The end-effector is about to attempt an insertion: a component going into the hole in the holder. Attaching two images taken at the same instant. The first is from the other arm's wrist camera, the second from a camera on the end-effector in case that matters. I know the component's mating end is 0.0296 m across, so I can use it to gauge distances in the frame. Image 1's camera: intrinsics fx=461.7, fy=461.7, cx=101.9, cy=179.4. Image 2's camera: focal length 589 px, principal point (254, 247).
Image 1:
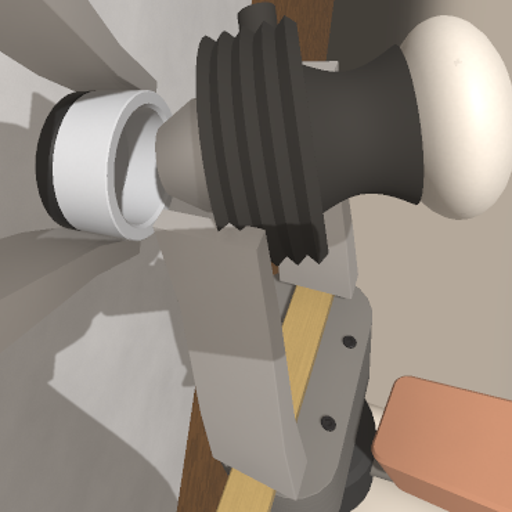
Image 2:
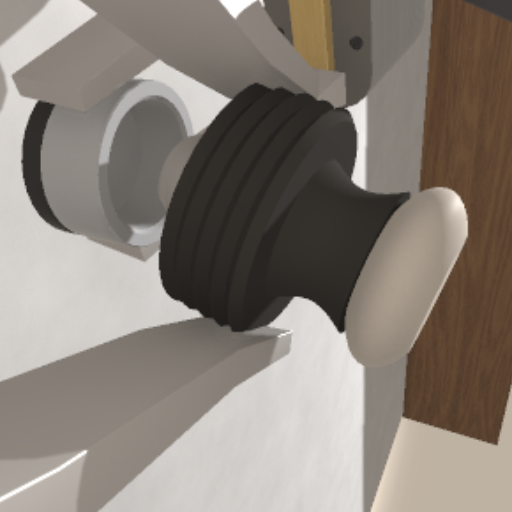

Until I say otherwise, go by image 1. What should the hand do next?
Swing the component's tail end 13° down in the image and 8° towards the camera, pivoting on its leading end. Shift the component 2.1 mm down in the image and 2.0 mm away from the camera. Then guide it straight in.

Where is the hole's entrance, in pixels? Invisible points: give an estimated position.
(147, 166)

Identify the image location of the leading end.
(167, 160)

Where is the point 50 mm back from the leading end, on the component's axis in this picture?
(383, 128)

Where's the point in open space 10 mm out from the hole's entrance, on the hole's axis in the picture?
(180, 169)

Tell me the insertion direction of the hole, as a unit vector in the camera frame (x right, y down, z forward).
[-0.83, -0.09, 0.55]

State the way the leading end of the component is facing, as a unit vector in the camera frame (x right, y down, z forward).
[-0.90, 0.13, 0.42]

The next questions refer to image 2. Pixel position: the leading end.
(181, 171)

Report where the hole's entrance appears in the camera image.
(152, 166)

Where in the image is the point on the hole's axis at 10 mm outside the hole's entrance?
(186, 171)

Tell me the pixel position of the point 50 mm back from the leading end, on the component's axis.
(359, 256)

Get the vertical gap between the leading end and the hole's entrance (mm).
6.8 mm

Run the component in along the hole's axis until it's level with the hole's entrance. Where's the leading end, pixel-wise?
(158, 167)

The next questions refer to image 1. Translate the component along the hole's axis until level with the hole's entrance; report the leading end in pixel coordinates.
(144, 158)

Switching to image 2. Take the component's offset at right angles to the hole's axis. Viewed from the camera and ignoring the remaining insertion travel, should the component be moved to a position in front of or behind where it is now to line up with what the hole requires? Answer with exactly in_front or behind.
in_front
